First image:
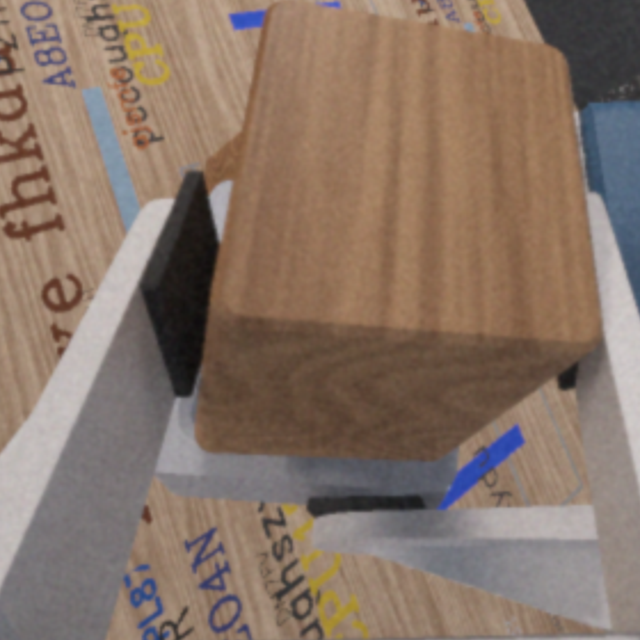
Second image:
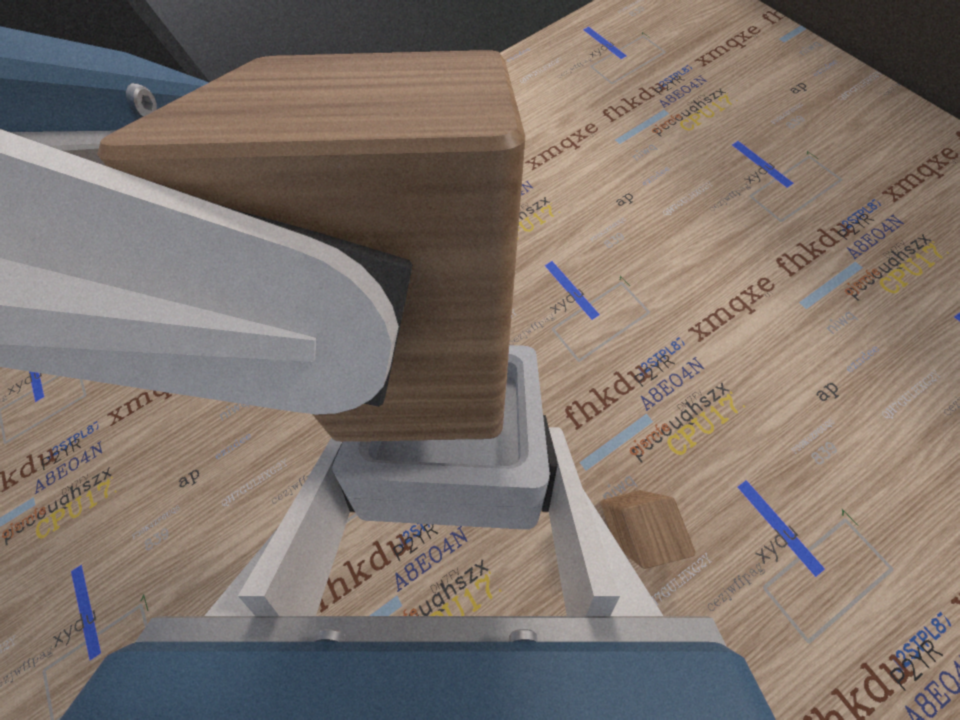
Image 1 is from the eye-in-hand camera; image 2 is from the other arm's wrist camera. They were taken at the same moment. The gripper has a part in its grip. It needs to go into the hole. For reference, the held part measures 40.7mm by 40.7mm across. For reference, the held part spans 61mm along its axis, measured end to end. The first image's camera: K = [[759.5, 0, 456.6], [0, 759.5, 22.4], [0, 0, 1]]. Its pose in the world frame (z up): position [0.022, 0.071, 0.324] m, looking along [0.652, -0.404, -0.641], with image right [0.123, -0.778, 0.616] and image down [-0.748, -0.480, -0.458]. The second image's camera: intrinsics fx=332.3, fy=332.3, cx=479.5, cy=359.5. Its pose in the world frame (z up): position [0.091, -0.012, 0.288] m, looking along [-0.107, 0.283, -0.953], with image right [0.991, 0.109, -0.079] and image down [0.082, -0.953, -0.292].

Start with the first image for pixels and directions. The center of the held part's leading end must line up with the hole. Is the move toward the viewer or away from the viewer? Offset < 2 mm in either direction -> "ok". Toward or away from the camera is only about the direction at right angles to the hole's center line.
Away
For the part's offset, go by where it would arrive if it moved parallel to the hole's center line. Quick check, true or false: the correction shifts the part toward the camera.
False
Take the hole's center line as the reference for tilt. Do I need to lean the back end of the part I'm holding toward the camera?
No.
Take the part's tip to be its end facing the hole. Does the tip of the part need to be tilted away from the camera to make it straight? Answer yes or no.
no
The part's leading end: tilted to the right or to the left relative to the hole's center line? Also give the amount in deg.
Left, 10°
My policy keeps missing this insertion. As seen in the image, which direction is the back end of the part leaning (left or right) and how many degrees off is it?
Right, 10 degrees
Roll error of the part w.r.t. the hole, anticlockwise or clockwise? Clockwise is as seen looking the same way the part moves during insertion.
Anticlockwise
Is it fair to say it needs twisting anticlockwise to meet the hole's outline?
No
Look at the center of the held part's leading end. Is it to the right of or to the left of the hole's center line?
Right
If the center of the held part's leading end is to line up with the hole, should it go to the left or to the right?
Left
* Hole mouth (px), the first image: (322, 318)
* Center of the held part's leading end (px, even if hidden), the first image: (335, 325)
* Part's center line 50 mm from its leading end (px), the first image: (402, 196)
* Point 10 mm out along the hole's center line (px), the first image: (320, 299)
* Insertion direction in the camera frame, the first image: [-0.10, 0.64, 0.76]
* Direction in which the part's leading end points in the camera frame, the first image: [-0.28, 0.62, 0.74]
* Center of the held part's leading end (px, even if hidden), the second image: (423, 371)
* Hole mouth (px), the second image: (451, 399)
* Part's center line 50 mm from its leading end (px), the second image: (374, 172)
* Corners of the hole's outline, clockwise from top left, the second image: (400, 353), (517, 357), (521, 462), (362, 455)
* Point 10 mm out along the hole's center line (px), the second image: (448, 375)
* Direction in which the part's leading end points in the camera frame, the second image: [0.02, 0.63, 0.78]
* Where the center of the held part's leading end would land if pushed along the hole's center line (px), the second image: (429, 407)
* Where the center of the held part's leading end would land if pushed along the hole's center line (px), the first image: (337, 352)
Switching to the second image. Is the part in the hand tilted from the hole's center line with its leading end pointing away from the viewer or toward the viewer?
Away
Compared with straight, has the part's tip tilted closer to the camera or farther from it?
Farther from the camera.
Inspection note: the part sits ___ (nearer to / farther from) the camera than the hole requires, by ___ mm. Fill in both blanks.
Nearer to, 2 mm
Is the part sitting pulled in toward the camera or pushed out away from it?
Pulled in toward the camera, 2 mm.
